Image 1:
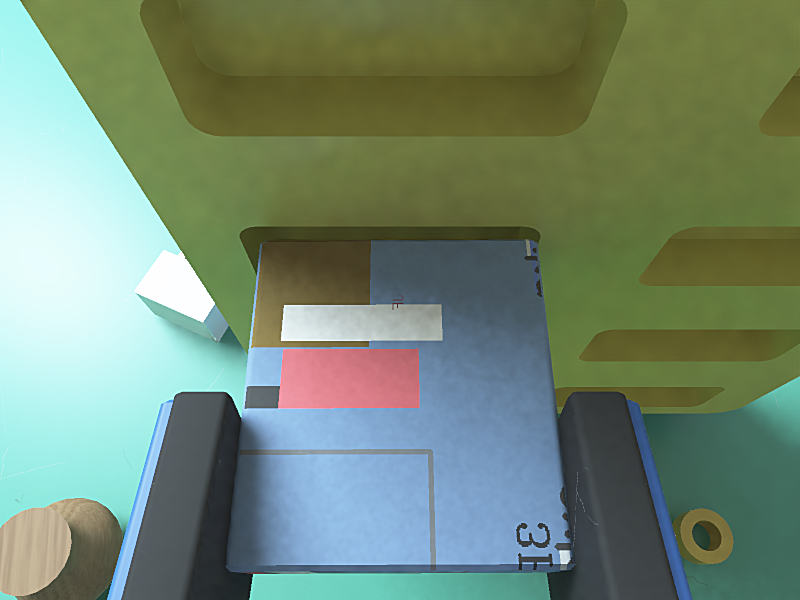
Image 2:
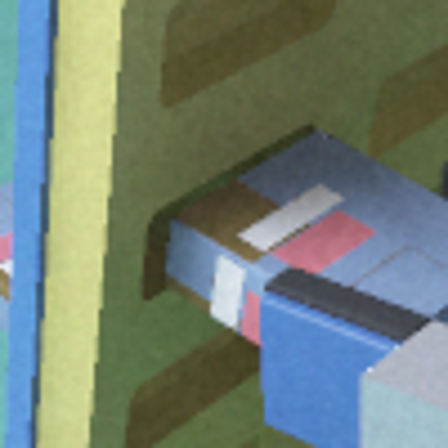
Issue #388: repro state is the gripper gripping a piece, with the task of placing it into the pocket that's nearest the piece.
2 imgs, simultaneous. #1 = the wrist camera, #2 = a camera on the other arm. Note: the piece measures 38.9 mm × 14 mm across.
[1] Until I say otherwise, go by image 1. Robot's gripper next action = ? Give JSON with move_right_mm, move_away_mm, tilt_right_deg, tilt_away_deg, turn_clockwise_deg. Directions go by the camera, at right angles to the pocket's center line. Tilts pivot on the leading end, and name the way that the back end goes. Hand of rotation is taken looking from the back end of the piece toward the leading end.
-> {"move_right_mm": -1.3, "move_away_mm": 1.2, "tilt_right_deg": 0, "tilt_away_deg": 0, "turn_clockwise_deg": 0}
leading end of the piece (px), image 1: [399, 262]
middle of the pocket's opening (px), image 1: [390, 258]
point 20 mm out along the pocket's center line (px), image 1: [389, 385]
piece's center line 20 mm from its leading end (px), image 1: [399, 392]
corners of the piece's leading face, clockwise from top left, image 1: [264, 240], [533, 239], [517, 281], [280, 282]
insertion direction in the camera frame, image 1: [0.00, -0.90, 0.43]
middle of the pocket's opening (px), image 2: [231, 208]
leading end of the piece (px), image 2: [243, 203]
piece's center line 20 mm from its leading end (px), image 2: [340, 261]
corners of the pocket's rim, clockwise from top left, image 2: [148, 215], [317, 117], [303, 203], [139, 306]
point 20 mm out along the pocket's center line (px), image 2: [327, 266]
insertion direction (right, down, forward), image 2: [-0.66, -0.54, 0.53]
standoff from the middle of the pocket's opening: 1.3 mm
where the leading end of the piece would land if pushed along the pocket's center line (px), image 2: [237, 200]
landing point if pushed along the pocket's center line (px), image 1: [399, 254]
